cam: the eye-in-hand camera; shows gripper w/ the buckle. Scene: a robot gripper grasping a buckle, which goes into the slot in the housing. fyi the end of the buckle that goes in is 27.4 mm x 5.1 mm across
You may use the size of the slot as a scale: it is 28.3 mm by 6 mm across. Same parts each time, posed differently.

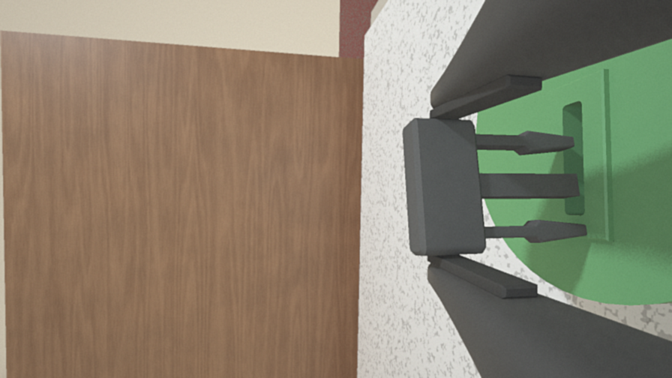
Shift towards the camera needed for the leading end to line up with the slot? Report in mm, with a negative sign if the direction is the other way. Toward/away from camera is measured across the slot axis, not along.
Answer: -0.5
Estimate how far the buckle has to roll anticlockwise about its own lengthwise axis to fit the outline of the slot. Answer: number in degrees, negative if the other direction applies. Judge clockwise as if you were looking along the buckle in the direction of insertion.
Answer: -7
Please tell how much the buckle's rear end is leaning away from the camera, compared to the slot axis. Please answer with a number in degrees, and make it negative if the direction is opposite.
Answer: 0
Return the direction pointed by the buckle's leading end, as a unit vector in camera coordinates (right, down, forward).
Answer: [0.98, 0.00, 0.18]

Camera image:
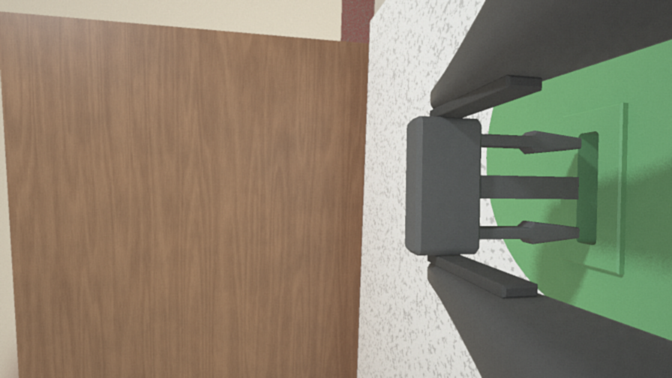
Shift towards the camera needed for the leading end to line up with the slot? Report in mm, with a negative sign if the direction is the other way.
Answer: 0.0
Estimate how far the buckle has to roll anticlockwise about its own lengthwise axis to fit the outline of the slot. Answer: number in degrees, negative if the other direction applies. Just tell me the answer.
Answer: 0
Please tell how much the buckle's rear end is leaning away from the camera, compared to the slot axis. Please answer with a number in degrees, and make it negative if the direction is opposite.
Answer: 0
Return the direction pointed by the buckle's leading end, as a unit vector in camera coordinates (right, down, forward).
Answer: [0.98, 0.01, 0.18]

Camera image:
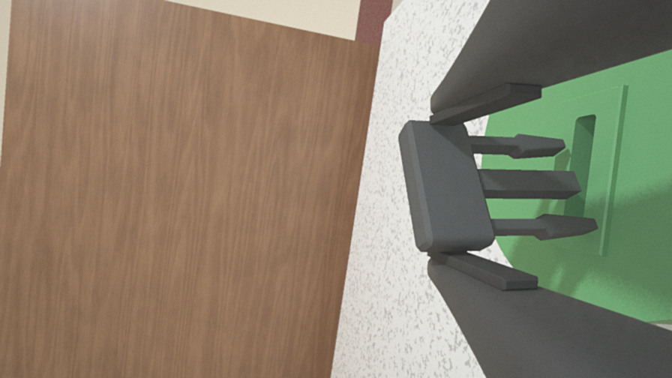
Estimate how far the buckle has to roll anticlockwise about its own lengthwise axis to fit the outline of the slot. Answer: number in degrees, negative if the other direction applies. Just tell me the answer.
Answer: -26
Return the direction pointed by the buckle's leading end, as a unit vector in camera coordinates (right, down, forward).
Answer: [0.98, 0.01, 0.18]
